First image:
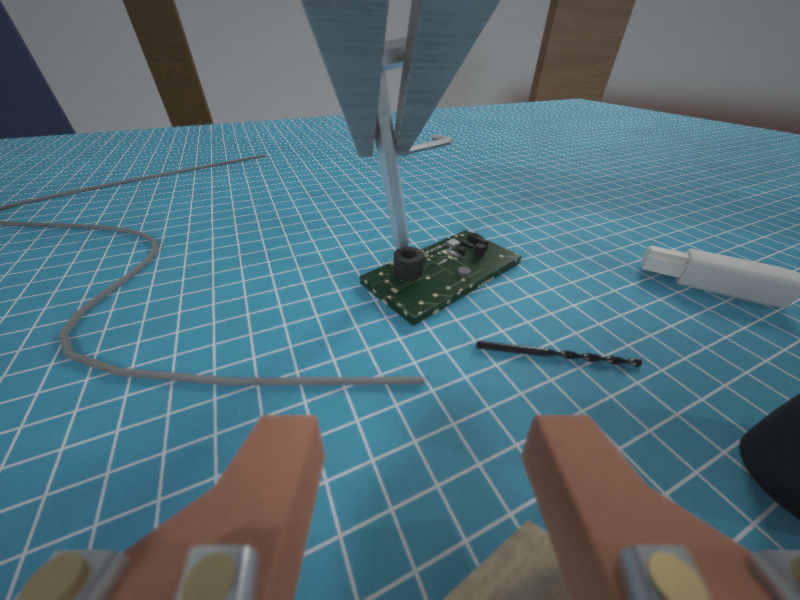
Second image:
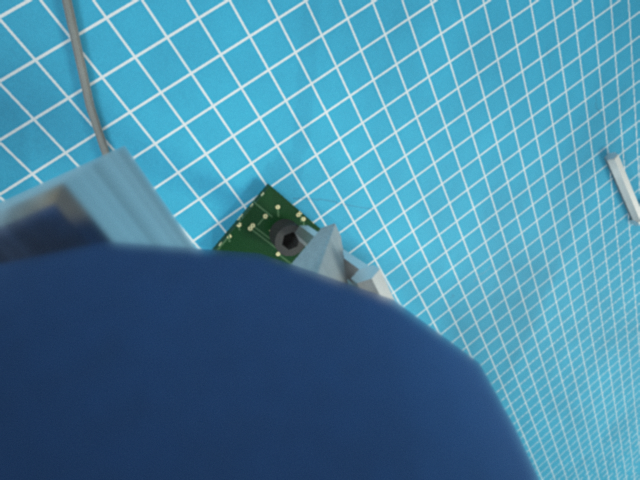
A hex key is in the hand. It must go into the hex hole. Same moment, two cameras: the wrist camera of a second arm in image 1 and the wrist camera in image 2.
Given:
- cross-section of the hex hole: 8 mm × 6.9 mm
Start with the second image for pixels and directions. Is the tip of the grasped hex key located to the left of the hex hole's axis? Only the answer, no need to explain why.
No
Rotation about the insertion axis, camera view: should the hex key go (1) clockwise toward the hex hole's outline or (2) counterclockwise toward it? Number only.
2
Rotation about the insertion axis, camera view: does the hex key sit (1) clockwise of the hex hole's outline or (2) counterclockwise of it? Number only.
1
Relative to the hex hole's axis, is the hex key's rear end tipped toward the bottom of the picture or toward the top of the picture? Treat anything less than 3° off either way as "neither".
Up
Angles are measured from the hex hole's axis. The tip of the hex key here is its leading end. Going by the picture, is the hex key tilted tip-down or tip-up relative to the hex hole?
tip-down
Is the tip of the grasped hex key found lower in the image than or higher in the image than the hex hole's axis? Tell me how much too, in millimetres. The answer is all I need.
Higher, 3.5 mm
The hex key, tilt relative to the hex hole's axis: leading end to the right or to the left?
Right
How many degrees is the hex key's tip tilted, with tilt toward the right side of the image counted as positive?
5°
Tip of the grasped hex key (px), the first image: (402, 245)
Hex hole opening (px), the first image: (408, 254)
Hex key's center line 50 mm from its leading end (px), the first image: (382, 124)
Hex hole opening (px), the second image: (290, 241)
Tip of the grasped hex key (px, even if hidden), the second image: (303, 232)
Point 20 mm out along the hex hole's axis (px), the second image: (306, 258)
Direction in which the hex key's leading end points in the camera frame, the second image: [-0.28, -0.20, 0.94]
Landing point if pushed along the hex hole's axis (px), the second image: (301, 231)
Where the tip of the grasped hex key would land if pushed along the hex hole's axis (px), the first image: (402, 248)
